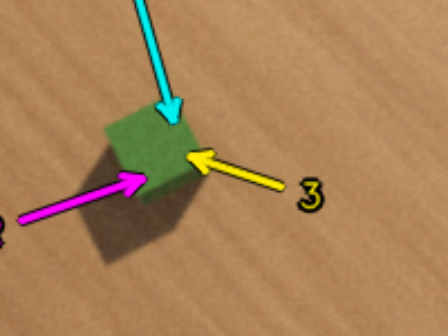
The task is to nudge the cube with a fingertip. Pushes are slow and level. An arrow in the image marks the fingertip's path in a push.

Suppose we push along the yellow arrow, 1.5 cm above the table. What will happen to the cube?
It slides along with almost no turn.
